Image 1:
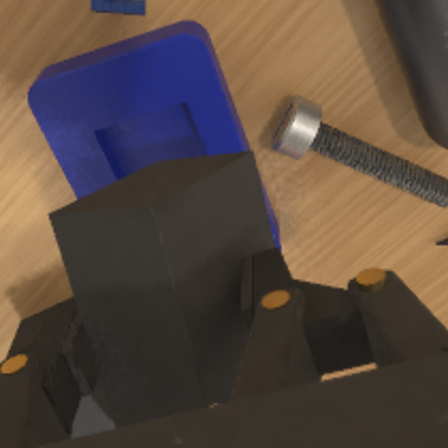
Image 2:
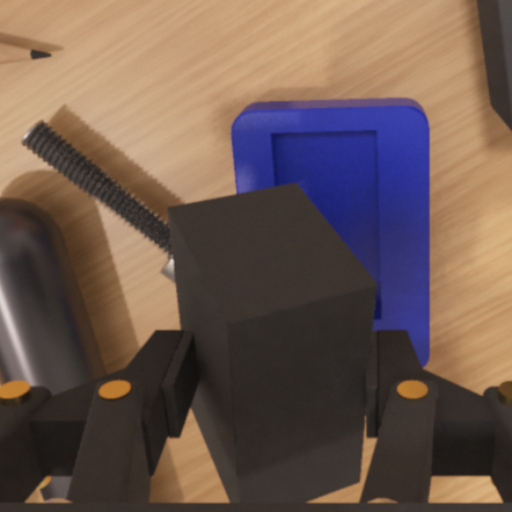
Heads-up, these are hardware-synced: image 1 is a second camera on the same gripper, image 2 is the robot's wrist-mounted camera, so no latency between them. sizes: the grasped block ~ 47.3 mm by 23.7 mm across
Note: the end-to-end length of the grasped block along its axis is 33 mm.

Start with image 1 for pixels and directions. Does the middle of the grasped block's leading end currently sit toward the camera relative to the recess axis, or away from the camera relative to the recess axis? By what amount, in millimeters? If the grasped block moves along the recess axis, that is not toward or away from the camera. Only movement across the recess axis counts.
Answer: Toward, 7 mm
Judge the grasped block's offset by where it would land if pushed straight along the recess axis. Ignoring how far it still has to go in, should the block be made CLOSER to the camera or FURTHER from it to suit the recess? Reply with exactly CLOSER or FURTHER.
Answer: FURTHER
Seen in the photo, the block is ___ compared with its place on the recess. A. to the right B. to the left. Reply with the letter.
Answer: A
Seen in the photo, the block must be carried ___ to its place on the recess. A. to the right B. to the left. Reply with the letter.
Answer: B
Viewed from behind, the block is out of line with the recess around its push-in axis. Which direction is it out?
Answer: Clockwise
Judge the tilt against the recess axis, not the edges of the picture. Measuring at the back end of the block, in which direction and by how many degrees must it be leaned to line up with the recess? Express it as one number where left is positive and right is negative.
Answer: -31°
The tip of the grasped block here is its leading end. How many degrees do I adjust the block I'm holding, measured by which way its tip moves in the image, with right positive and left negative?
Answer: -31°
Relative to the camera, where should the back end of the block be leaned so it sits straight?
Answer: Away from the camera
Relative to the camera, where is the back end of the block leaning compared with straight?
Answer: Toward the camera
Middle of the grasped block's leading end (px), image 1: (231, 263)
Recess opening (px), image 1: (175, 198)
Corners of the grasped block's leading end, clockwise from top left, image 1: (158, 160), (254, 149), (303, 365), (211, 359)
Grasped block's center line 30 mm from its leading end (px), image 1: (145, 330)
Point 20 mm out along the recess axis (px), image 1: (169, 239)
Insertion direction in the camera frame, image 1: [-0.03, -0.51, 0.86]
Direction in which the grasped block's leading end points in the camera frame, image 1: [0.48, -0.34, 0.81]
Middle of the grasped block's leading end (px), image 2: (238, 298)
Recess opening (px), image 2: (328, 230)
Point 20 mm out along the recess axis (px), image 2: (323, 260)
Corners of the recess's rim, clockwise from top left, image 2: (270, 133), (376, 129), (381, 319), (285, 322)
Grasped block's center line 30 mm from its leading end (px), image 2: (296, 402)
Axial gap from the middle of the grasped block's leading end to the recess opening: 38 mm
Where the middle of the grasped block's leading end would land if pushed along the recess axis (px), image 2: (263, 234)
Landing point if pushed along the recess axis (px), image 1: (231, 179)
